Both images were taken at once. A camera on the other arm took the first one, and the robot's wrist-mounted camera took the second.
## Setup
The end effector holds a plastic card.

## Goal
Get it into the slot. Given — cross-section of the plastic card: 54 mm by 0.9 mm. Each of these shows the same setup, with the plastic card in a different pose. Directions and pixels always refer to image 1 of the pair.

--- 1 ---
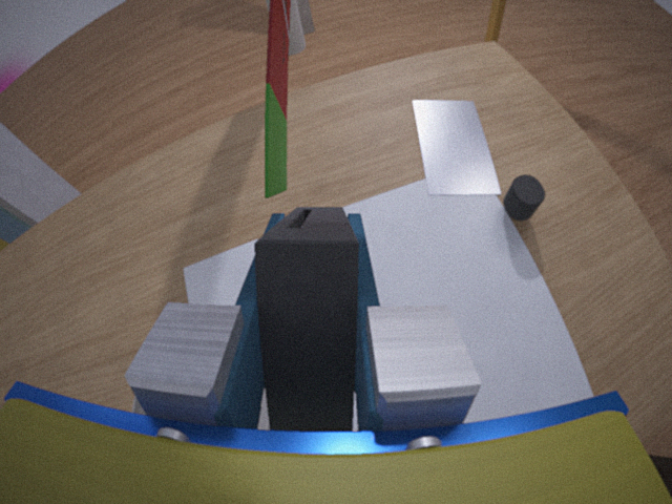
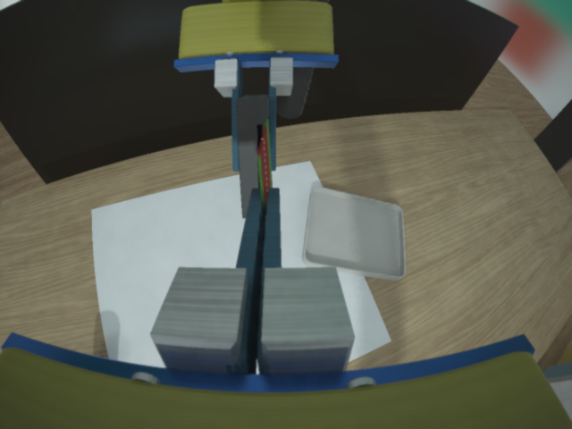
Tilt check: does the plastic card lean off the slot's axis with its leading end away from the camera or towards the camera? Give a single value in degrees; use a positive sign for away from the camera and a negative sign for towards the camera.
0

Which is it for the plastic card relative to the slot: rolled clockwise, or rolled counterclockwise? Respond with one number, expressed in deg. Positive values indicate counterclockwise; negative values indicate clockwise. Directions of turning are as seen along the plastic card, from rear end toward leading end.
3

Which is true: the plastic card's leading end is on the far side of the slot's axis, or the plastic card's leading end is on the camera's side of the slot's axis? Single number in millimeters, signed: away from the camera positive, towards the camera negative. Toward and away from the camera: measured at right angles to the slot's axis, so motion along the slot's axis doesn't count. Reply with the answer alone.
-5

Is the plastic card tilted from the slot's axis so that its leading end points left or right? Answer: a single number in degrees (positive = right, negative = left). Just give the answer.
0

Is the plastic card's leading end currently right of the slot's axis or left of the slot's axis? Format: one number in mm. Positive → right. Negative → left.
-7

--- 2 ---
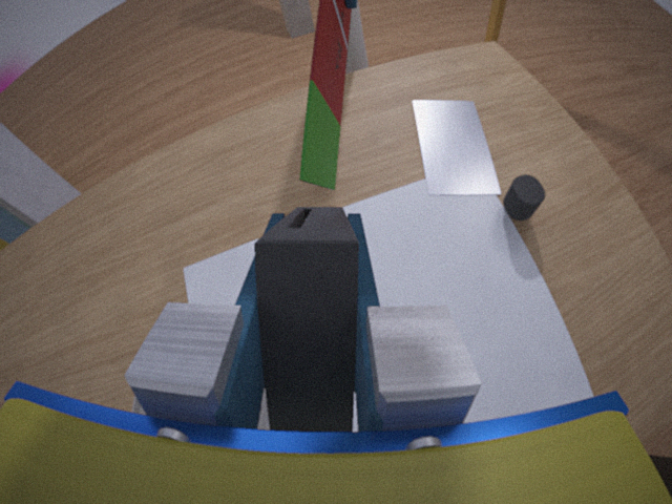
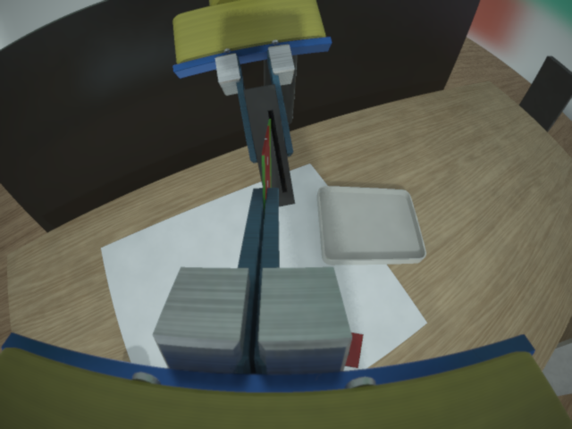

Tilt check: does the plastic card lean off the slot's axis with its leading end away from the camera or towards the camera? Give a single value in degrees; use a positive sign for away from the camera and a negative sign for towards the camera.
-3

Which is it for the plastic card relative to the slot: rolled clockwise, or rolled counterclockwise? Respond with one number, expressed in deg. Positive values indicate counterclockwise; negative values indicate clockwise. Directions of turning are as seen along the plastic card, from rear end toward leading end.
-9

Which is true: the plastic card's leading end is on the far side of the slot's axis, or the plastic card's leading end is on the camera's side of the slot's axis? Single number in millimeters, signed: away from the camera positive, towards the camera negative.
3

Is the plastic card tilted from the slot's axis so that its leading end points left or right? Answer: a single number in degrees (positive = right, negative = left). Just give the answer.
-5

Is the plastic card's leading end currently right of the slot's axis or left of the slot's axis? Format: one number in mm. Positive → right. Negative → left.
6

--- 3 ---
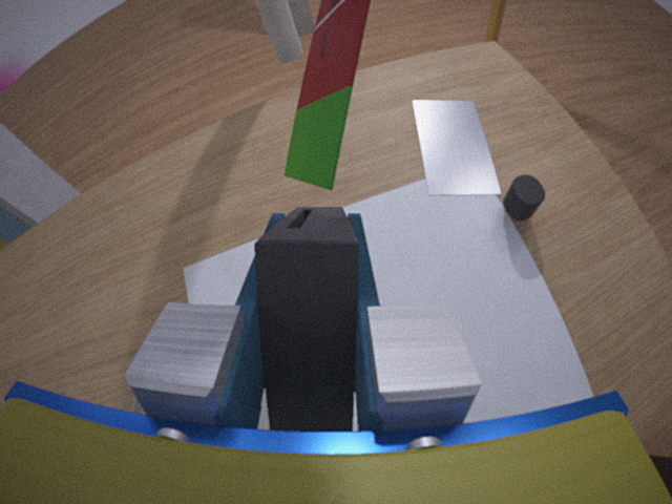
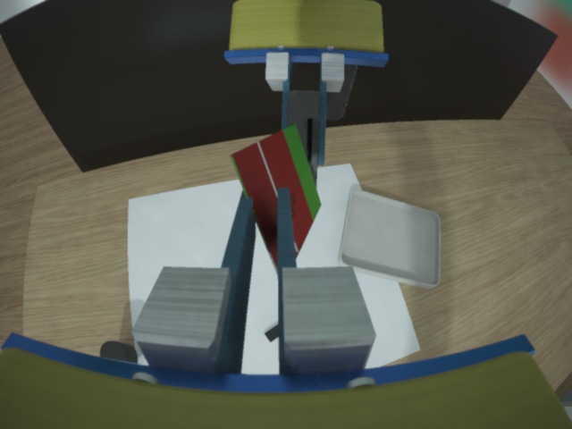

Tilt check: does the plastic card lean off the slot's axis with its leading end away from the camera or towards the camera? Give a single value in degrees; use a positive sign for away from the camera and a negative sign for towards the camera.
2

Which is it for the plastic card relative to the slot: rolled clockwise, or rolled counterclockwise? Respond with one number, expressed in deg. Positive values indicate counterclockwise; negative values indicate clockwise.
20

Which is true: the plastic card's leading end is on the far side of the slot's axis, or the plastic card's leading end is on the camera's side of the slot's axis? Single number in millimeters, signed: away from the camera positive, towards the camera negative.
0

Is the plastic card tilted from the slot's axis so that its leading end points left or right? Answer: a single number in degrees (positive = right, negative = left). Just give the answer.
-10

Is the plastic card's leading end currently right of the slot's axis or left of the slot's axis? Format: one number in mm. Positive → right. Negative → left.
0

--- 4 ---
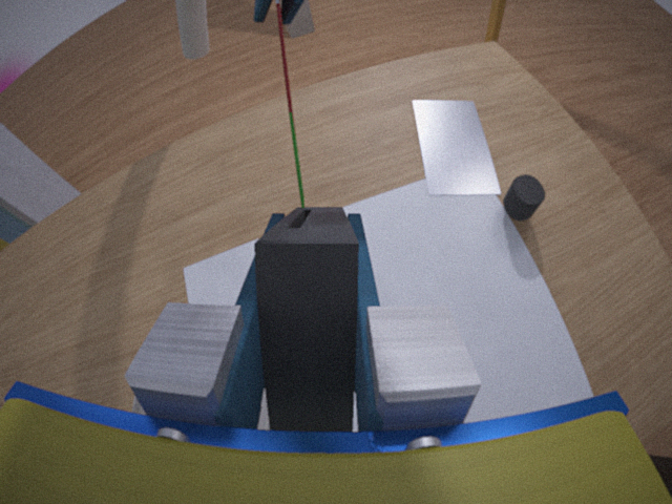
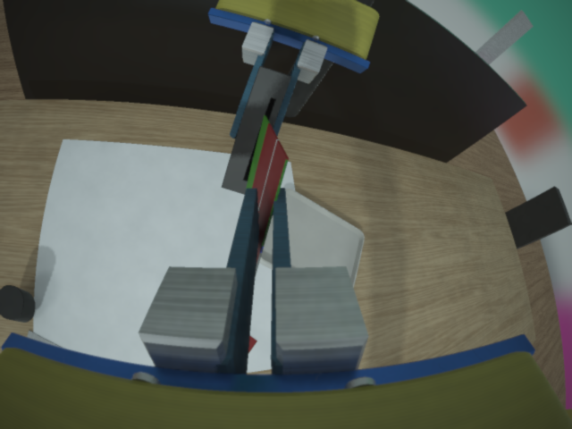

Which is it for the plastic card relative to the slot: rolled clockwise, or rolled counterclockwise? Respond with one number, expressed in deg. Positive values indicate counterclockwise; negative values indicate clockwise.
4

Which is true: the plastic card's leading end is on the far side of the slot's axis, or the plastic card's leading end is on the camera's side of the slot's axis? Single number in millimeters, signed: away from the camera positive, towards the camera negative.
10

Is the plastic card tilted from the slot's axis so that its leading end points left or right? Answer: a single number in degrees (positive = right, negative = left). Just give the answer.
8

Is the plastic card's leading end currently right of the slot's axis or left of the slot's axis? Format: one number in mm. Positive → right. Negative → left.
0

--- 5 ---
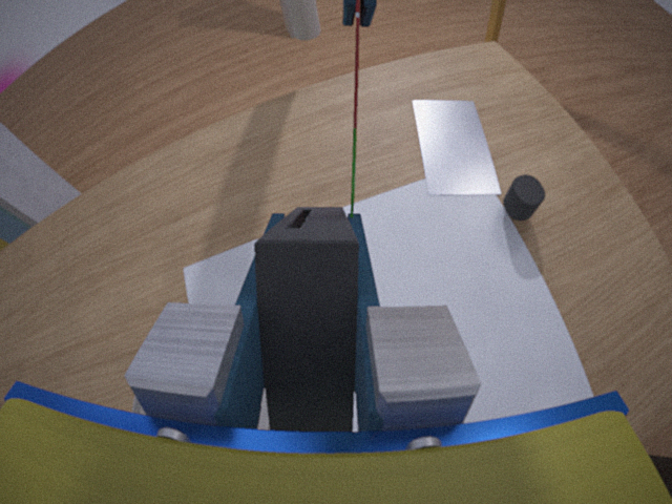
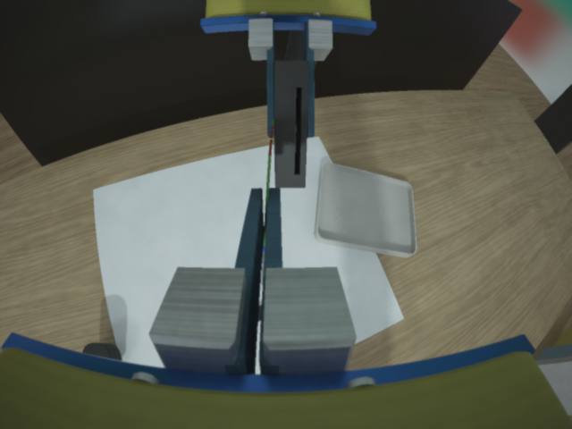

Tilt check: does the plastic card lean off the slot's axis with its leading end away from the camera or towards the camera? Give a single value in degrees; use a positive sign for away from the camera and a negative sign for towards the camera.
4

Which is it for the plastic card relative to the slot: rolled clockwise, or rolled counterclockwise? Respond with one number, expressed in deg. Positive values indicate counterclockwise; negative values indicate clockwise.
-4

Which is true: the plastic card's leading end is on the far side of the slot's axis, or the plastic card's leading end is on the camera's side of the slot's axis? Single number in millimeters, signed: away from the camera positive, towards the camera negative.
18

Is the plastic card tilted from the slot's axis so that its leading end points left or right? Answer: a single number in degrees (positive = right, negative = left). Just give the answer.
-1

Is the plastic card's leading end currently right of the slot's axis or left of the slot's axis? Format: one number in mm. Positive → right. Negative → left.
17
